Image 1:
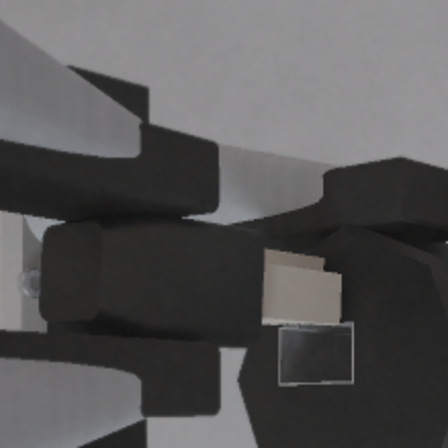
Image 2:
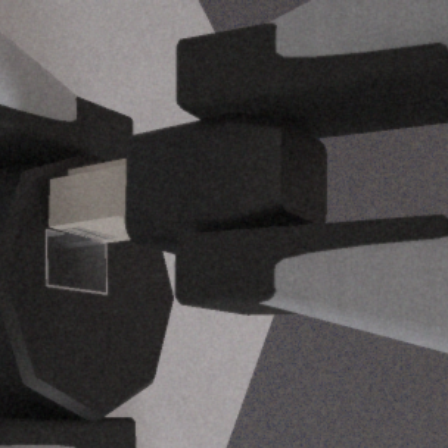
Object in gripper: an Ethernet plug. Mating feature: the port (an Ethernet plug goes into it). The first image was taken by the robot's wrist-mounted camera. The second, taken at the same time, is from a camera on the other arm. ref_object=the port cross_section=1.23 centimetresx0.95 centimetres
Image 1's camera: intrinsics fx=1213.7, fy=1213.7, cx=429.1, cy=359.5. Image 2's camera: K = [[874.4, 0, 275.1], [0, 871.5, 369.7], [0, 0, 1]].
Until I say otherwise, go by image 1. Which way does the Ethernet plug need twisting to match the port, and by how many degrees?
Counterclockwise, 3°
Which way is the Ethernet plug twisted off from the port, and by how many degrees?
Clockwise, 3°
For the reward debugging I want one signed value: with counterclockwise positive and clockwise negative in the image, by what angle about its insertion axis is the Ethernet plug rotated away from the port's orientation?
-3°
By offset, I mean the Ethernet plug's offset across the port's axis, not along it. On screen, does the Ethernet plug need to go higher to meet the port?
No
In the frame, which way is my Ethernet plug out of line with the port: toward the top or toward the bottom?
top
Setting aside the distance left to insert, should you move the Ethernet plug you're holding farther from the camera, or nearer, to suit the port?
Nearer
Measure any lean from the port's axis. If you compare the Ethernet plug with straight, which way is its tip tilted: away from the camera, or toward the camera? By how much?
Toward the camera, 4 degrees
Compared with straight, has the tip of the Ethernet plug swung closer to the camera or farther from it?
closer
